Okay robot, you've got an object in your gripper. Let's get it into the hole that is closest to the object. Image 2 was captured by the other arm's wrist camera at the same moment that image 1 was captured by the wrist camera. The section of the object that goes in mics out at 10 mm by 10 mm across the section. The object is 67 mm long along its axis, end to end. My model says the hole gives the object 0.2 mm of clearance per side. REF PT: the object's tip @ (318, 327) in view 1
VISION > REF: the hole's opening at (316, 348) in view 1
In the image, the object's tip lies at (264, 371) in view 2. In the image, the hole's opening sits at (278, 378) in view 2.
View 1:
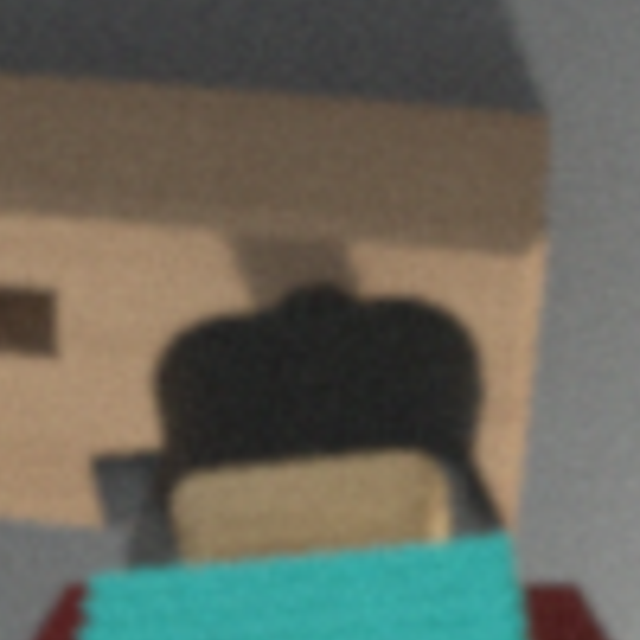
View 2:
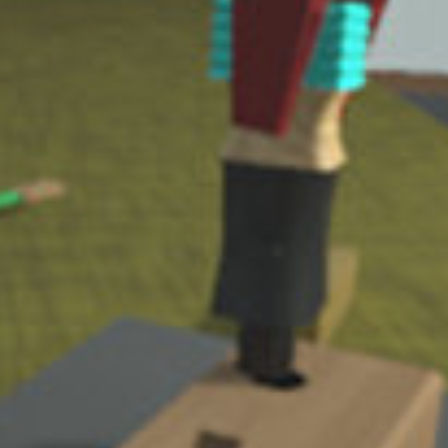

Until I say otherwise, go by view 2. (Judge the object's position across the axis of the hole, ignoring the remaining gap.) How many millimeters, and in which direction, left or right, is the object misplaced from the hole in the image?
2.7 mm, left
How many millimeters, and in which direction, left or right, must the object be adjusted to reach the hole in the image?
2.7 mm, right
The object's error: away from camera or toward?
Away from the camera.
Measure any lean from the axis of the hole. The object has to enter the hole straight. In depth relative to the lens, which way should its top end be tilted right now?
Toward the lens
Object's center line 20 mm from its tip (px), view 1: (318, 438)
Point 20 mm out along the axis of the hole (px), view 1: (289, 466)
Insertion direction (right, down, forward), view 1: [0.12, -0.51, 0.85]
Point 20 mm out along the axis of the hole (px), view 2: (288, 275)
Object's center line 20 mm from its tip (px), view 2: (274, 263)
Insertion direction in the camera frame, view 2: [-0.05, 0.90, 0.44]
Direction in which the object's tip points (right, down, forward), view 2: [-0.07, 0.94, 0.32]
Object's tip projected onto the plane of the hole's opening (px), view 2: (263, 374)
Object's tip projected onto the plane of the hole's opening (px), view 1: (319, 323)
